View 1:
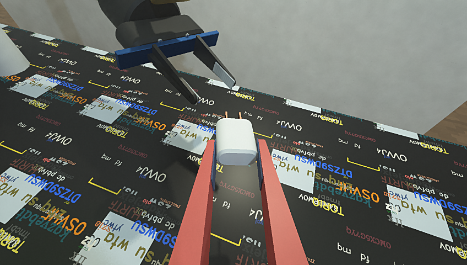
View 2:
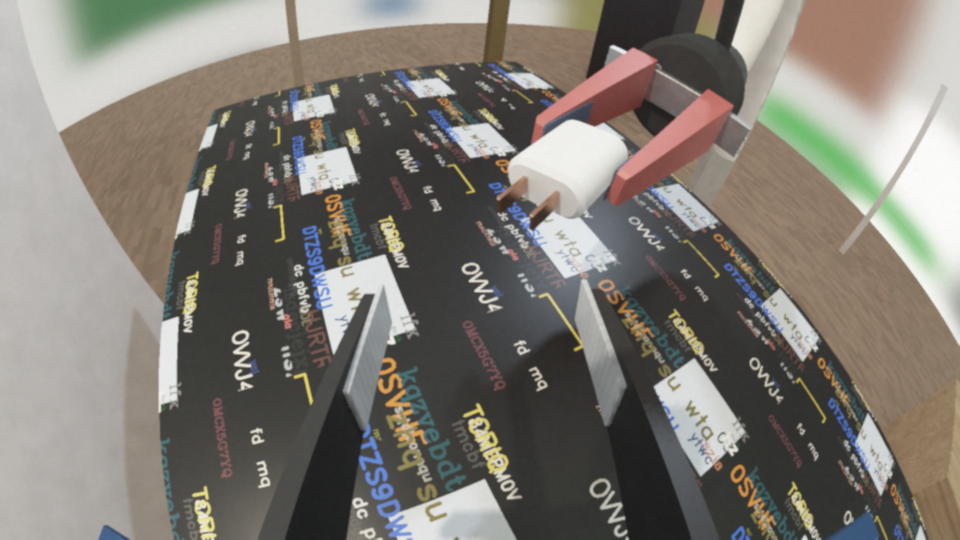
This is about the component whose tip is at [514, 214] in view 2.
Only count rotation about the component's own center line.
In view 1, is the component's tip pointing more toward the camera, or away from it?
away

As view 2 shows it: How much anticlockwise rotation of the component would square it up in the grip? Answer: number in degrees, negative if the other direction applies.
-9
